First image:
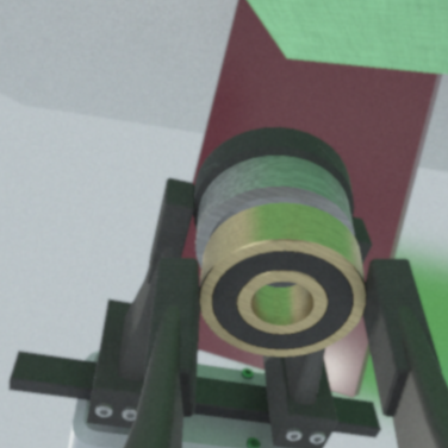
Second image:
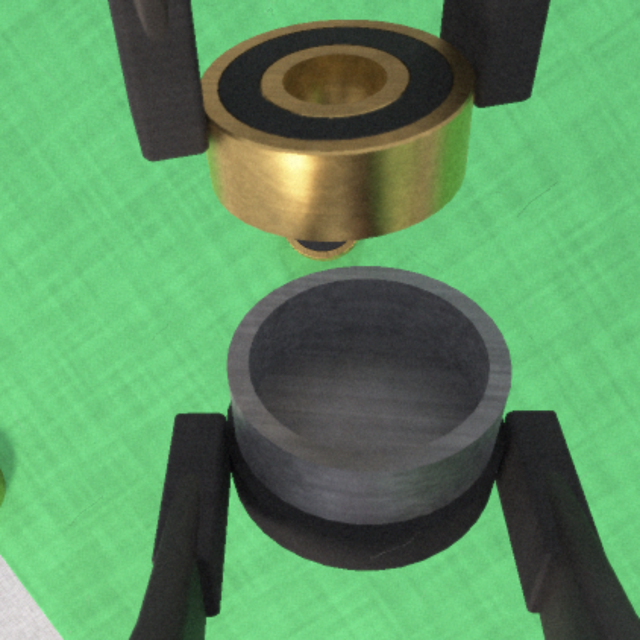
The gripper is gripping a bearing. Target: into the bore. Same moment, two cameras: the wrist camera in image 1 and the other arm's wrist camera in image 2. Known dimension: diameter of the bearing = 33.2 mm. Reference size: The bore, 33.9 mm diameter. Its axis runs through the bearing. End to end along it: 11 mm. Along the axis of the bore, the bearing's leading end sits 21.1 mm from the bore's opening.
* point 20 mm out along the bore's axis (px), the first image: (278, 309)
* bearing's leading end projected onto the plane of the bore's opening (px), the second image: (335, 290)
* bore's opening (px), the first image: (275, 250)
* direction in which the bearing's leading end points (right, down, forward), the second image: [0.05, 0.62, 0.78]
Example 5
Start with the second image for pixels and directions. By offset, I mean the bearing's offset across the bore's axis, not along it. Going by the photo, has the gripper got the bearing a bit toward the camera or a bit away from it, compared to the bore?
A bit away from the camera, 14.0 mm.
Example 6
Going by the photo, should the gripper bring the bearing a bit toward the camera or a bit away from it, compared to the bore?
A bit toward the camera, 14.0 mm.
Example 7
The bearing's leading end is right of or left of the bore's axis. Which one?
left
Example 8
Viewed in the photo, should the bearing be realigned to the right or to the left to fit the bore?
Right
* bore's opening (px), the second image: (368, 357)
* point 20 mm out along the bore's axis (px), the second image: (375, 240)
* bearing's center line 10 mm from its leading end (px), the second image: (334, 88)
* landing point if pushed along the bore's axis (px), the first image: (277, 203)
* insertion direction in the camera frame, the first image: [0.00, -0.73, 0.68]
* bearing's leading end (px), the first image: (281, 266)
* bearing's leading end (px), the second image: (337, 164)
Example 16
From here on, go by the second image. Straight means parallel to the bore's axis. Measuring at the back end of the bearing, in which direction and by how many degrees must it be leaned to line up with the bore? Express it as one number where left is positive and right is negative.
-2°
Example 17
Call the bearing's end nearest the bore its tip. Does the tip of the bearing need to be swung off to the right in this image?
No.
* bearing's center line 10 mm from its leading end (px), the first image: (282, 300)
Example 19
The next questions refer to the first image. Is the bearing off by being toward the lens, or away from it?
Toward the lens, 14.9 mm.
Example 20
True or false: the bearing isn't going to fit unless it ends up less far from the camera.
False
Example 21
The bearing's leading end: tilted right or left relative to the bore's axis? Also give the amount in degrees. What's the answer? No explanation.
right, 2 degrees
